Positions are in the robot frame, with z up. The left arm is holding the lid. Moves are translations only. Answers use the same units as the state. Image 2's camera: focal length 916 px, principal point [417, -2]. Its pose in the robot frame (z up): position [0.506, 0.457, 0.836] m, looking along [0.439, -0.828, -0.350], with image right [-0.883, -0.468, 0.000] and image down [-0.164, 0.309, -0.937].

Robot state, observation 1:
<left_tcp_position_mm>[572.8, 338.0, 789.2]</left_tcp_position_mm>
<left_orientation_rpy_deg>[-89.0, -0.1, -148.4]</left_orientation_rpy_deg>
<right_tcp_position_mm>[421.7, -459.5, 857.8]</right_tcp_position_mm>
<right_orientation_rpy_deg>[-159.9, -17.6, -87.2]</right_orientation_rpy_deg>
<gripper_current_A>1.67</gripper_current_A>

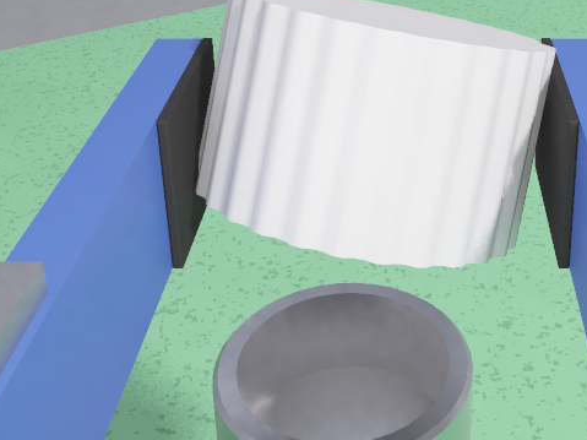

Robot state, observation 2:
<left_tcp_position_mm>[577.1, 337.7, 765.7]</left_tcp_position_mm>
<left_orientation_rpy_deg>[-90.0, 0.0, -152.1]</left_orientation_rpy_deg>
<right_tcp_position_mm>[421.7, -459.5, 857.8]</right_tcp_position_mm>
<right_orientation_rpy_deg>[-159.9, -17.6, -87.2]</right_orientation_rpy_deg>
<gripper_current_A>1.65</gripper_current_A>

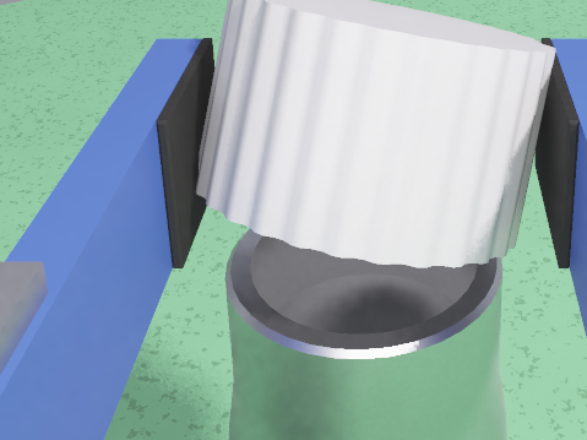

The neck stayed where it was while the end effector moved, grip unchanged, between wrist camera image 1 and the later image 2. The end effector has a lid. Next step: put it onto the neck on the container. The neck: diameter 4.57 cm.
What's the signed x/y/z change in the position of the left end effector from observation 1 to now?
[4.3, -0.3, -23.5]

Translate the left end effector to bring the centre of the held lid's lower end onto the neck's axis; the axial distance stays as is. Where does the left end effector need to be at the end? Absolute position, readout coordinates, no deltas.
[576.7, 336.5, 765.7]

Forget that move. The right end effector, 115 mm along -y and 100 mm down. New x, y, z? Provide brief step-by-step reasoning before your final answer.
Now at [421.7, -459.5, 857.8]
Move by [0.0, -115.0, -100.0]
x: 421.7 + 0.0 = 421.7
y: -459.5 - 115.0 = -574.5
z: 857.8 - 100.0 = 757.8
Final answer: [421.7, -574.5, 757.8]
